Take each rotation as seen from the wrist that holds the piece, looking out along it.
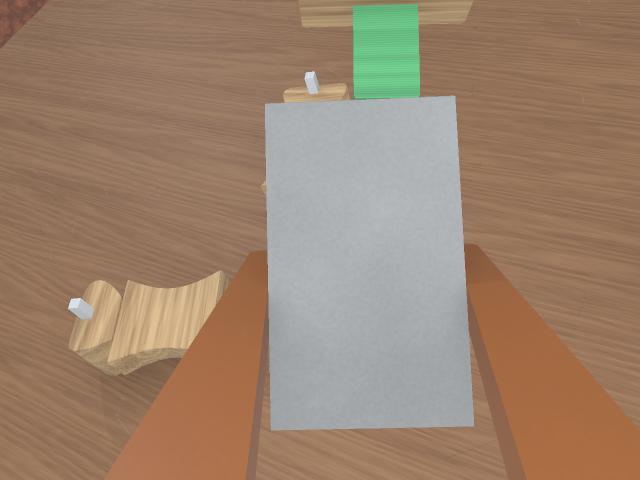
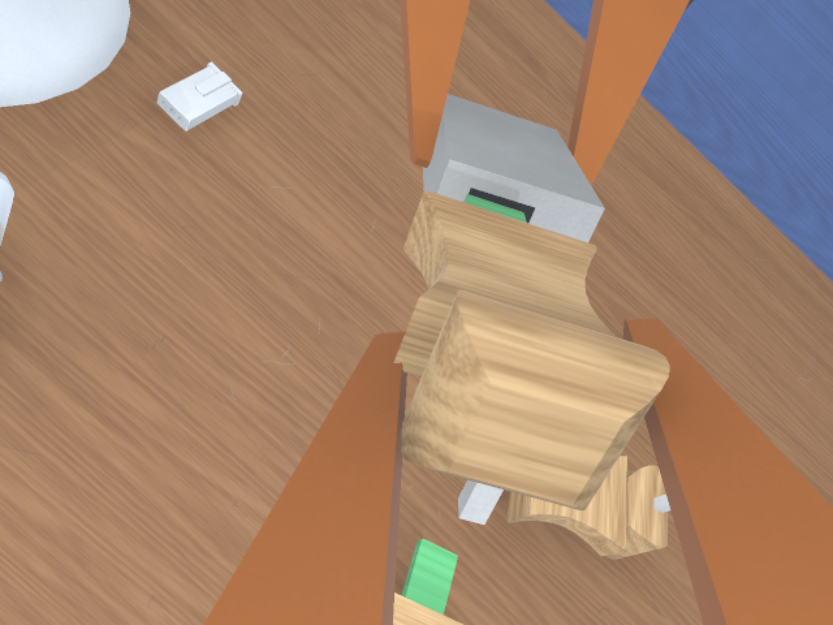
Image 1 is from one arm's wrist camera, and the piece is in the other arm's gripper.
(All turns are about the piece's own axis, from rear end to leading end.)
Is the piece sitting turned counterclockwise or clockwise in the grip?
clockwise
